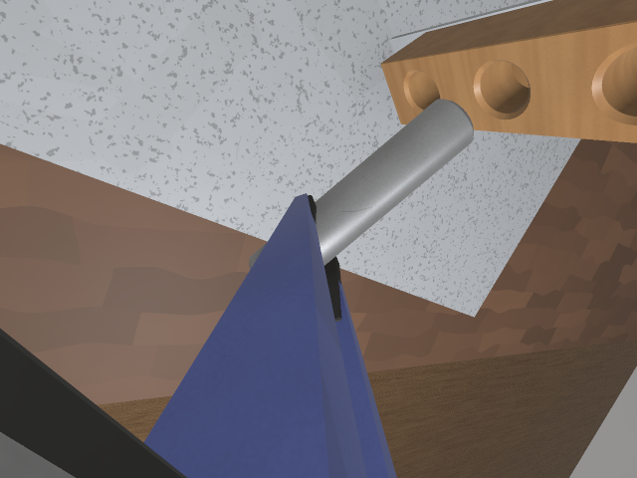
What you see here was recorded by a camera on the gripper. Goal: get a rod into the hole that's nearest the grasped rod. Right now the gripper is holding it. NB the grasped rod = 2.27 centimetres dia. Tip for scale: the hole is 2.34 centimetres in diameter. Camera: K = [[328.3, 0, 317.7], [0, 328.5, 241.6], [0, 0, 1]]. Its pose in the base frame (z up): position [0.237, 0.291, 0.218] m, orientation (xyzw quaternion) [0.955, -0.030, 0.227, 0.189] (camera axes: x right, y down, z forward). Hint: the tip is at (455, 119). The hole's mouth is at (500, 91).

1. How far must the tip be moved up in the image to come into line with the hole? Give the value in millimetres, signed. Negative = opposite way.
-1.8

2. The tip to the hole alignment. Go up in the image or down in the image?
Down

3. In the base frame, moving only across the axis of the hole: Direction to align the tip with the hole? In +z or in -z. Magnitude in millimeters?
-z, 2.9 mm

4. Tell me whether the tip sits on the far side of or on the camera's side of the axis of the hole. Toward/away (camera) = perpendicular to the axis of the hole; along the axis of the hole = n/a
Camera's side

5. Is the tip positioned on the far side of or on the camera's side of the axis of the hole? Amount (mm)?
Camera's side, 4.4 mm

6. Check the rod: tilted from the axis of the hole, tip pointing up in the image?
Yes

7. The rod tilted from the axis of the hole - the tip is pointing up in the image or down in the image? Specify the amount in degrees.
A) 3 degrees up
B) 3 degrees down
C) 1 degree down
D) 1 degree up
A

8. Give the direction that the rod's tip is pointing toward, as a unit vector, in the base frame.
[0.77, 0.63, 0.14]

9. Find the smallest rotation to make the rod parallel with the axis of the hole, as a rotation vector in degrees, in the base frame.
[-4, 7, -8]

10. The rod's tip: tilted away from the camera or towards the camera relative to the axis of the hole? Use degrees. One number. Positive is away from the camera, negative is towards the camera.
-11

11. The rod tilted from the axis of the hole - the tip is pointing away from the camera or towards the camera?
Towards
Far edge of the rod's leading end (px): (446, 126)
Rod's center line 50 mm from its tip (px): (361, 198)
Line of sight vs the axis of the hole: 45 degrees
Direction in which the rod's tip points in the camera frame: [0.77, -0.64, -0.03]
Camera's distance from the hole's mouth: 17.7 cm
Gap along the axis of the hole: 29.5 mm
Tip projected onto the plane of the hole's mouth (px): (504, 82)
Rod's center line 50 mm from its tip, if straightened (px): (363, 190)
